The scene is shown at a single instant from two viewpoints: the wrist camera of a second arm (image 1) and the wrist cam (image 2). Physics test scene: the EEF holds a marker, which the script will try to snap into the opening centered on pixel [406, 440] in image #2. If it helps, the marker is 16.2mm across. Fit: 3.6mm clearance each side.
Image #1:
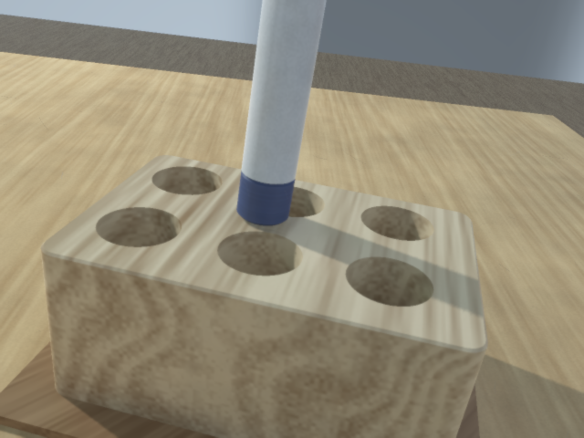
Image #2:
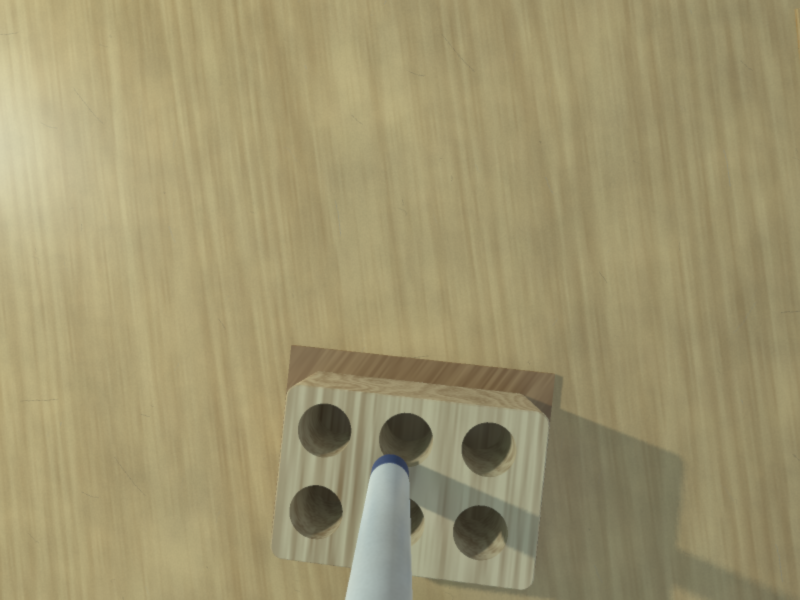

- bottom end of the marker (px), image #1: [262, 214]
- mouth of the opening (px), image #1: [289, 200]
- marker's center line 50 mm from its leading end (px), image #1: [286, 50]
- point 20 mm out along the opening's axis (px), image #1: [296, 143]
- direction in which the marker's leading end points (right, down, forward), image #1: [-0.16, 0.87, 0.46]
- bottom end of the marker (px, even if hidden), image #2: [390, 472]
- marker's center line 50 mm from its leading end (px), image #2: [386, 517]
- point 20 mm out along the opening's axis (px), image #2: [404, 452]
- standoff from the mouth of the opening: 0 mm
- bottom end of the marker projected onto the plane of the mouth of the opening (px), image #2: [390, 472]
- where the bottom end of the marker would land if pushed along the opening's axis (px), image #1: [262, 215]
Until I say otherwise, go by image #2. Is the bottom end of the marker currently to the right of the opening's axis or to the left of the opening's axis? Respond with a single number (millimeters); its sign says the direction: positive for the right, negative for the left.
-4
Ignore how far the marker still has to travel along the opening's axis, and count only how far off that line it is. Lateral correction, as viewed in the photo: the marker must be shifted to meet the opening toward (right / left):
Right
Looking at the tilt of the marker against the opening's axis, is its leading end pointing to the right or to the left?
left
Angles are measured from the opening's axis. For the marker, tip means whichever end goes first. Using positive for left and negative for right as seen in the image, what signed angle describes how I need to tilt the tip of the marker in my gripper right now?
-2°
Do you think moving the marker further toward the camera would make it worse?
No
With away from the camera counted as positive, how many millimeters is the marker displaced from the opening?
15 mm
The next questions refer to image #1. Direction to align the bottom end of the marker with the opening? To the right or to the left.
right
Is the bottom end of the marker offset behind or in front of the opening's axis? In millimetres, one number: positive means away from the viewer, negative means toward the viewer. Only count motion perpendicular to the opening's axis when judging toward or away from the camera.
-13
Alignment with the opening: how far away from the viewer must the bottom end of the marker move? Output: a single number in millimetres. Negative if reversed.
13
